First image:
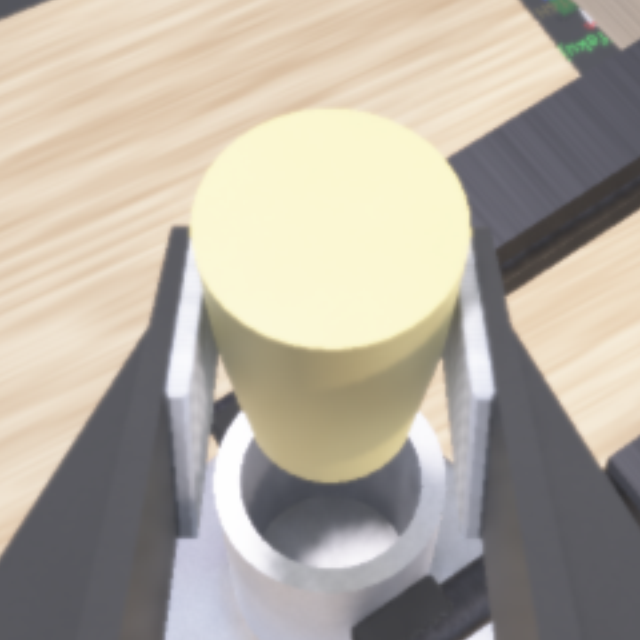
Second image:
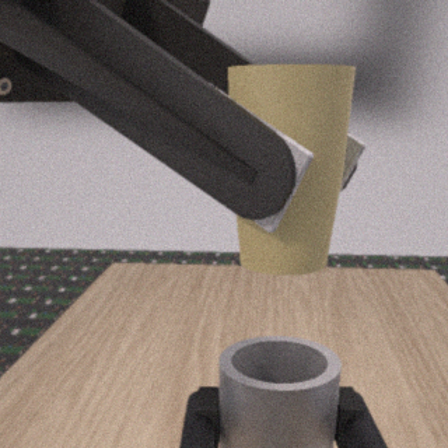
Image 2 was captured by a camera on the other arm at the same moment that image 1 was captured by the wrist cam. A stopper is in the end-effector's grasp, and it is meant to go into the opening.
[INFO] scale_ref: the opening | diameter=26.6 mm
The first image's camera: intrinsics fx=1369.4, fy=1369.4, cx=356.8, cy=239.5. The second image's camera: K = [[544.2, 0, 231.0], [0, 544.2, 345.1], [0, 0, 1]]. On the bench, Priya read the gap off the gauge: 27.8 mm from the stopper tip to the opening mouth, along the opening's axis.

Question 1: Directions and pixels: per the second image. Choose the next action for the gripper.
It's lined up and straight, so guide it straight in.
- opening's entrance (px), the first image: (330, 478)
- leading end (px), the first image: (330, 401)
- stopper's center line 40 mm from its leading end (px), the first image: (330, 244)
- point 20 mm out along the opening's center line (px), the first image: (330, 424)
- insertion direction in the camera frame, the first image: [-0.02, 0.51, 0.86]
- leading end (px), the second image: (283, 262)
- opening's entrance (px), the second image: (279, 360)
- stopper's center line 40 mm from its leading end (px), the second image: (290, 88)
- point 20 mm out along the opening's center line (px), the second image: (282, 291)
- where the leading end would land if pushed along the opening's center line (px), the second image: (279, 360)
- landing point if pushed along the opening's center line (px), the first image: (330, 478)
